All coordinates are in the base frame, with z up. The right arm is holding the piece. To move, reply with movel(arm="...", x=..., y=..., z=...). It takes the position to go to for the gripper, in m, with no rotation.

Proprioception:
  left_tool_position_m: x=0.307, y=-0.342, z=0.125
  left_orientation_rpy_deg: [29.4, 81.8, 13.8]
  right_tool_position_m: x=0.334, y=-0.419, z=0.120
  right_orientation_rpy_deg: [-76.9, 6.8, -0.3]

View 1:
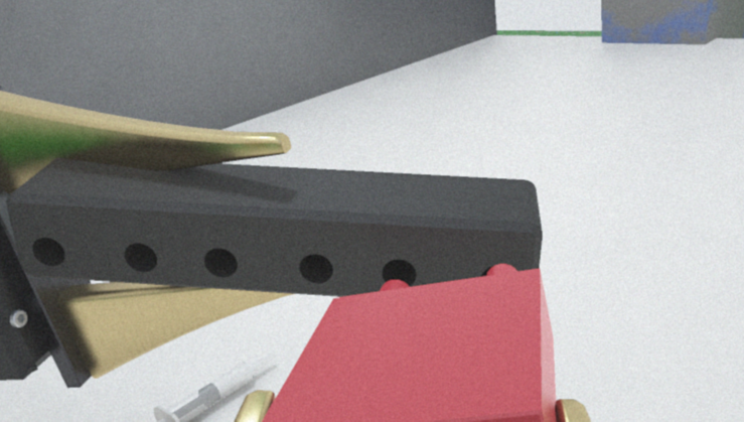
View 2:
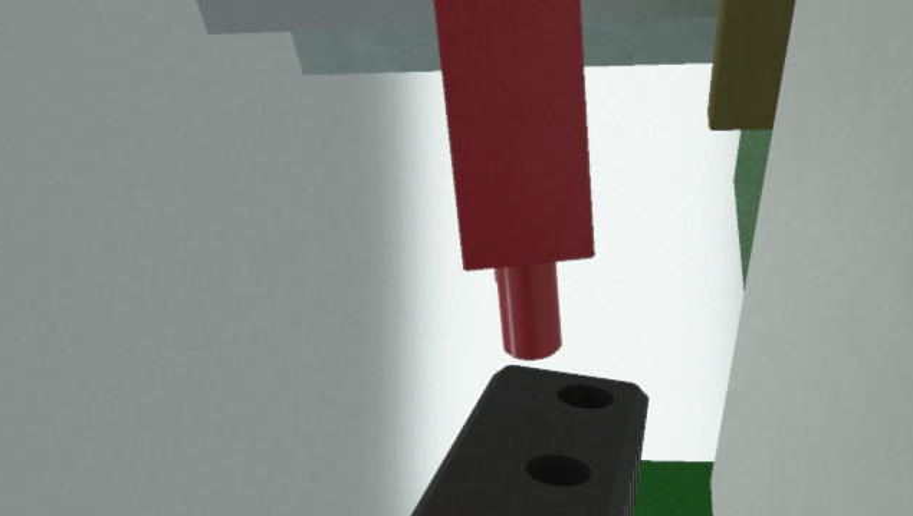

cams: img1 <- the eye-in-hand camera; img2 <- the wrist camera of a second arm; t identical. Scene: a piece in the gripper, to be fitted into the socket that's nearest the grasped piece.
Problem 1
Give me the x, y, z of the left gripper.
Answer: x=0.307, y=-0.342, z=0.125
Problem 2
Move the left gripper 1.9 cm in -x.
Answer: movel(arm="left", x=0.288, y=-0.342, z=0.125)
